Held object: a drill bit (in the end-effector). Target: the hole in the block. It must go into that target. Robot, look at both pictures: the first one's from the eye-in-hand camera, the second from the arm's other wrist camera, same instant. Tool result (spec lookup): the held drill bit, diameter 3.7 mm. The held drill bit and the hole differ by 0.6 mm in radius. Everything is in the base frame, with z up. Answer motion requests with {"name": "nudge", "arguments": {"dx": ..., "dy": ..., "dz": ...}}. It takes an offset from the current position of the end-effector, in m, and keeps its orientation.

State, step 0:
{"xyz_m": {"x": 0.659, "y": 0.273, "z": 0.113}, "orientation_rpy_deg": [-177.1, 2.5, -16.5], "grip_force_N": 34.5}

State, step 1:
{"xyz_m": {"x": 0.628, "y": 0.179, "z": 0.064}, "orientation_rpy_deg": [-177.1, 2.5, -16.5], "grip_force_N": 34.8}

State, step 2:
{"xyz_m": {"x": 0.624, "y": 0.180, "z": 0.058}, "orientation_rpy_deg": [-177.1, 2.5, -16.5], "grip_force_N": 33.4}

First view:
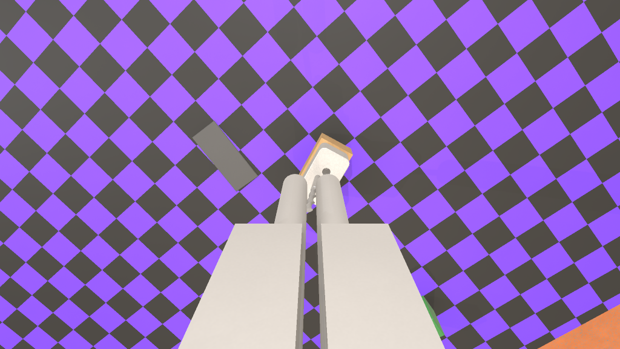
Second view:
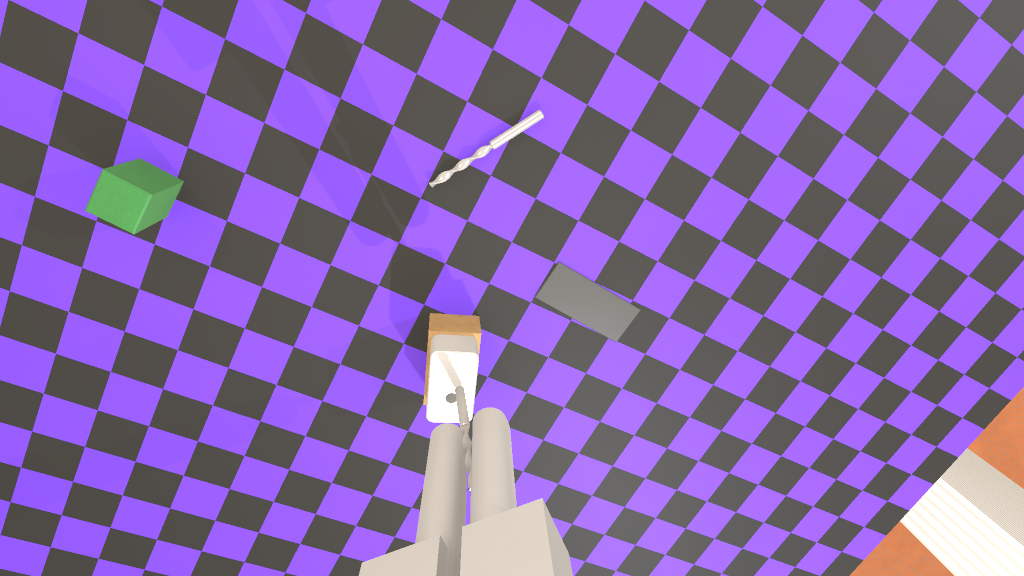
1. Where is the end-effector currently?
{"x": 0.624, "y": 0.180, "z": 0.058}
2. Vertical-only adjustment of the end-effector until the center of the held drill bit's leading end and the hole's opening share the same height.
{"name": "nudge", "arguments": {"dx": 0.000, "dy": 0.000, "dz": -0.001}}
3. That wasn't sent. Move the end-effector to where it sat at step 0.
{"name": "nudge", "arguments": {"dx": 0.035, "dy": 0.093, "dz": 0.055}}
